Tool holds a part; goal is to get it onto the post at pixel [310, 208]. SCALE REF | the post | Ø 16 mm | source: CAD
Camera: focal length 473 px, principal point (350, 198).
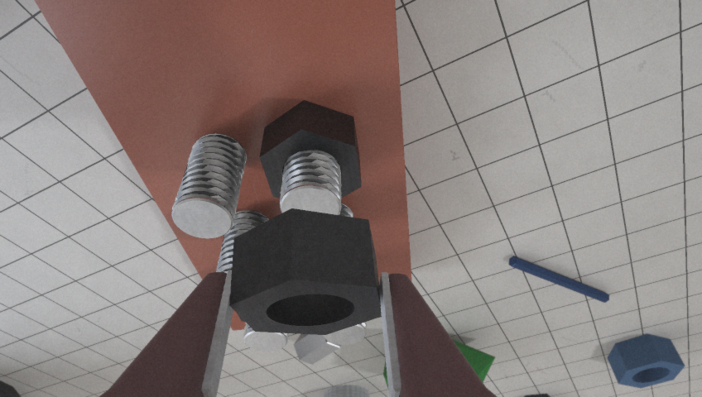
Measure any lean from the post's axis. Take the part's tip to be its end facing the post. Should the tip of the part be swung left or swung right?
It should be swung right.

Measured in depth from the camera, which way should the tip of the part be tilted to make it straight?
Away from the camera

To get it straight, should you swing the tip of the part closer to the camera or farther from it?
farther

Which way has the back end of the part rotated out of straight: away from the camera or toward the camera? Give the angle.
Away from the camera, 11°

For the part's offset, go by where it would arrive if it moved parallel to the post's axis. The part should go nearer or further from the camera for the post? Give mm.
Further, 13 mm.

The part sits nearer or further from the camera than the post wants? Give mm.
Nearer, 13 mm.
